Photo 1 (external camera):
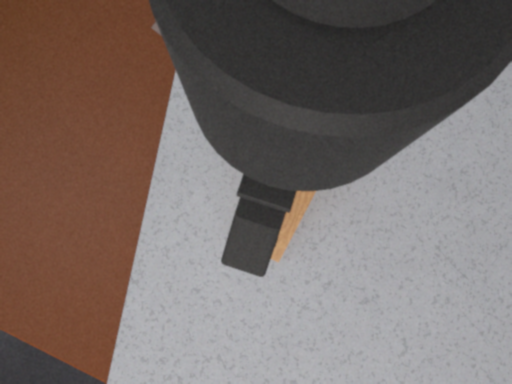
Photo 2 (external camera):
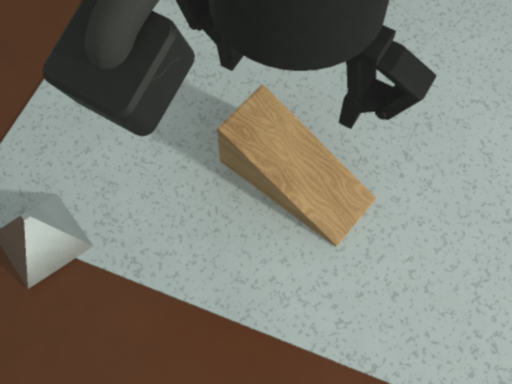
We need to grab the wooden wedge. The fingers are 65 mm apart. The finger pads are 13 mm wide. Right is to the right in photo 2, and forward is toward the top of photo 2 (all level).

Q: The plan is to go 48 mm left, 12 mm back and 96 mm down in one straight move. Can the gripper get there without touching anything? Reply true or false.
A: true
